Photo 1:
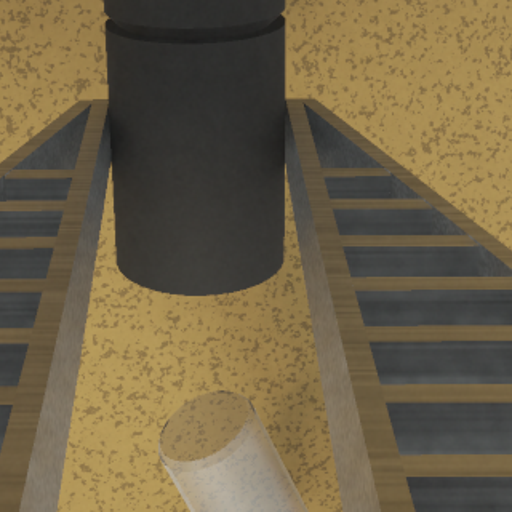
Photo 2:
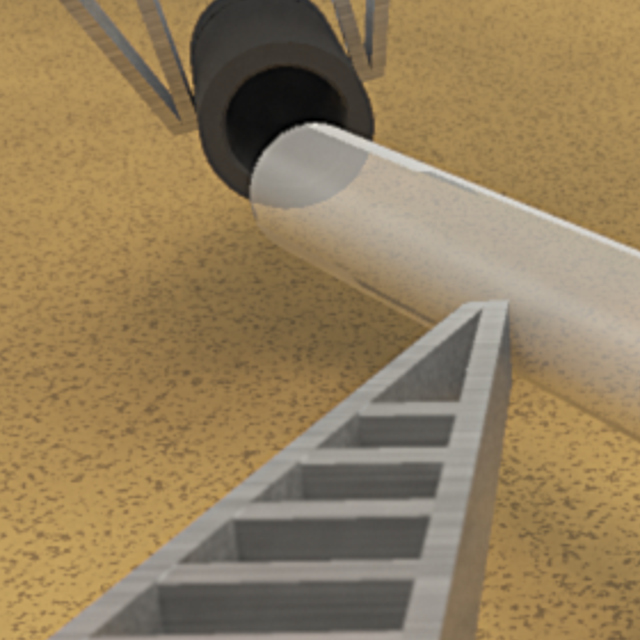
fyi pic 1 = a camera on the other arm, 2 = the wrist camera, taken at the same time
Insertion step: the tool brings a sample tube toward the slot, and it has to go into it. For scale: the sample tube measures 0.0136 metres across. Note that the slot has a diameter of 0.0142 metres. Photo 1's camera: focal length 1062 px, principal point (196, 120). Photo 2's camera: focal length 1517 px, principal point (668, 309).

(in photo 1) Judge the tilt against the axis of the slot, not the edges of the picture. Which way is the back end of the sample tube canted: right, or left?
It's canted right.
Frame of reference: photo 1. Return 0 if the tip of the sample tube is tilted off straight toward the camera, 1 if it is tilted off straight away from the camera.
0
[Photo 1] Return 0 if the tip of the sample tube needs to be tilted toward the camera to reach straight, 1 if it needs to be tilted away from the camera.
1
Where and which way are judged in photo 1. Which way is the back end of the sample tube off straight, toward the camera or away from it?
Away from the camera, by 5°.
